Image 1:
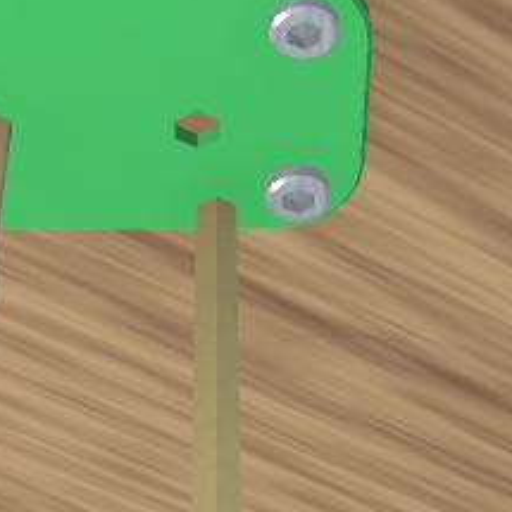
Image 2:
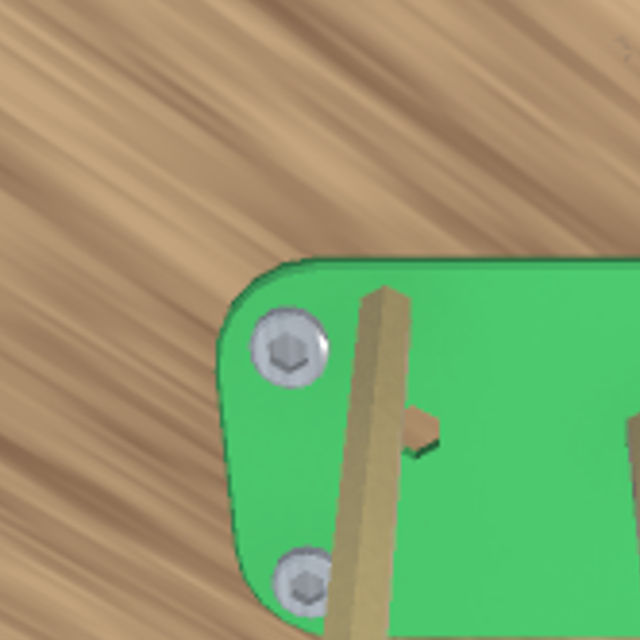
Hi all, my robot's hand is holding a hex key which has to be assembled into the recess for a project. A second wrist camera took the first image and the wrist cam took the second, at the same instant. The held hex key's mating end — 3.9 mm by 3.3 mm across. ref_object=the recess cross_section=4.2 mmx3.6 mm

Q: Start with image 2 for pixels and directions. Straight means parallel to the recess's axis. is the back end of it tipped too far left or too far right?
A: right

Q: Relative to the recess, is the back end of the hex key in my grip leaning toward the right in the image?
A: Yes

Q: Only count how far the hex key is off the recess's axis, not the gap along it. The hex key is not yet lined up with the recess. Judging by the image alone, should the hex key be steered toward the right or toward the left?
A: Toward the right

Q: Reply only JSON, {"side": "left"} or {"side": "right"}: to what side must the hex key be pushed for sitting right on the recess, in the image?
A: {"side": "right"}

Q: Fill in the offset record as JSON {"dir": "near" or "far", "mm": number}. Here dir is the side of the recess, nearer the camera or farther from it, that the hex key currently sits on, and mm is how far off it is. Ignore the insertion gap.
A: {"dir": "near", "mm": 8.8}

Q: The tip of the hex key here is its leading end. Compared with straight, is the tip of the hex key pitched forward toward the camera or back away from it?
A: The tip is pitched forward toward the camera.

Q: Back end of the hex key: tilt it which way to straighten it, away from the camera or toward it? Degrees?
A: Toward the camera, 10°
